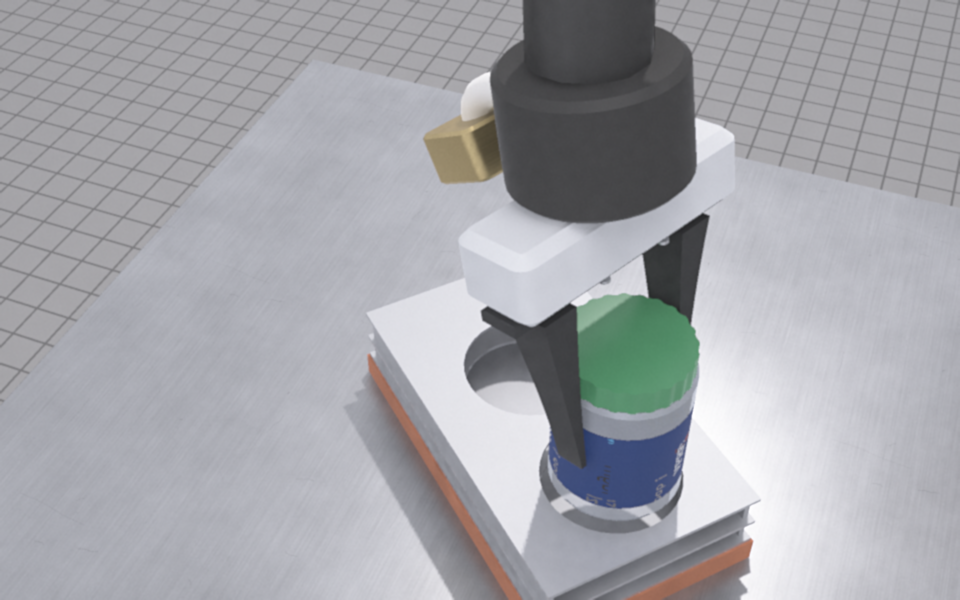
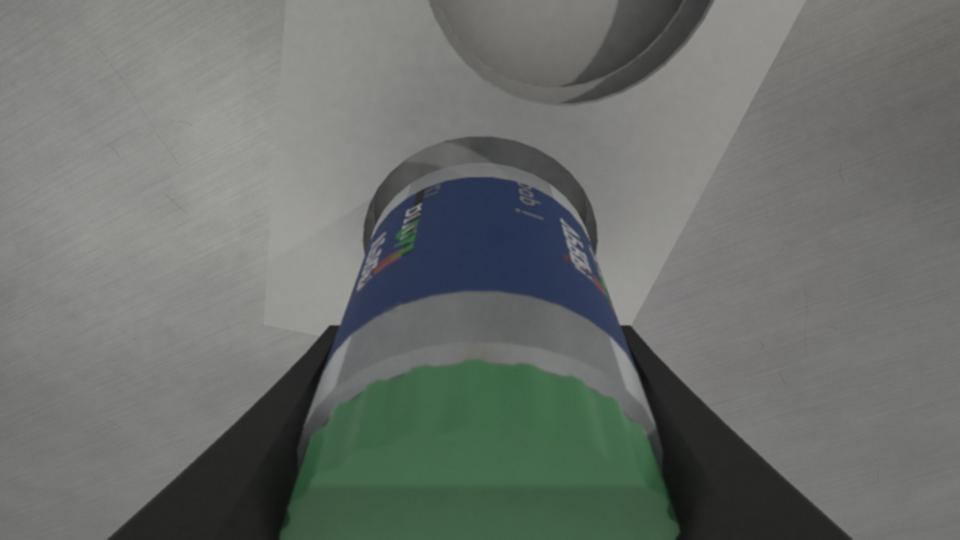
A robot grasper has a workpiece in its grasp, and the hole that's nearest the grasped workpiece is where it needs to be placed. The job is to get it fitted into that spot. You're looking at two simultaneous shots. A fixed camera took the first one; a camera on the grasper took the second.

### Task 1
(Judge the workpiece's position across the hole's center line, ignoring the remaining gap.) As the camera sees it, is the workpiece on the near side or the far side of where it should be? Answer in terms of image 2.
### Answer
the far side

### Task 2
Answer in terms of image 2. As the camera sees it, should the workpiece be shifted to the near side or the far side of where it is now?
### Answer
the near side

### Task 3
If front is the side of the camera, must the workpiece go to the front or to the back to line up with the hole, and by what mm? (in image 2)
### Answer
To the front, 1.4 mm.
